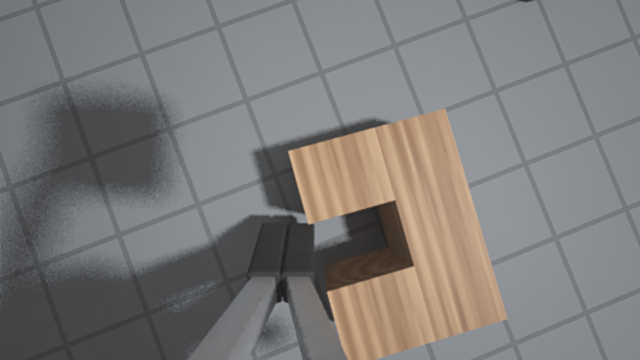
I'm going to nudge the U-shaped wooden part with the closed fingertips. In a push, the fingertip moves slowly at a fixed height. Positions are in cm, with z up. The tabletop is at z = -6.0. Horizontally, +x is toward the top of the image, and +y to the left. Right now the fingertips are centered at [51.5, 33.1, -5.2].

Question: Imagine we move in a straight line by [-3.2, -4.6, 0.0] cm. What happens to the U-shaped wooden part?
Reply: It slides, and turns counterclockwise by about 50° (seen from above).

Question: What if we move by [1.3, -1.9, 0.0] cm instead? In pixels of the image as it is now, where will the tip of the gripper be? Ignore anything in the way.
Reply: [334, 203]

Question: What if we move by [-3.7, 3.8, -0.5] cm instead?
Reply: [197, 324]

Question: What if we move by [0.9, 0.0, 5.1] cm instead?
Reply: [263, 241]

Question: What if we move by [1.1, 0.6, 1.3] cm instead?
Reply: [268, 213]
